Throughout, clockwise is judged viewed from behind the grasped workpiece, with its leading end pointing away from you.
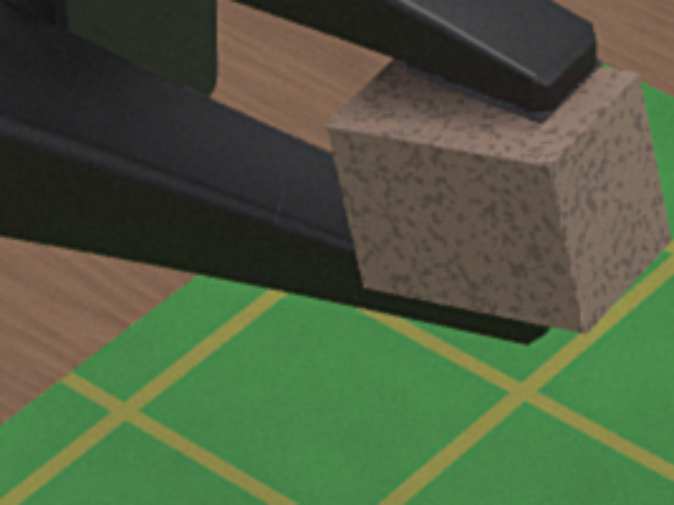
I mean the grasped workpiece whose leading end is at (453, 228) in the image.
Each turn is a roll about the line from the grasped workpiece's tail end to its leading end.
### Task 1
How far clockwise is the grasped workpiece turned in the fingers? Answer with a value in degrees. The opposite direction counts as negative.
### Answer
12

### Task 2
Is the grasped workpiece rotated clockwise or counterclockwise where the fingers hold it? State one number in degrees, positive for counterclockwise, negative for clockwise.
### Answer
-12
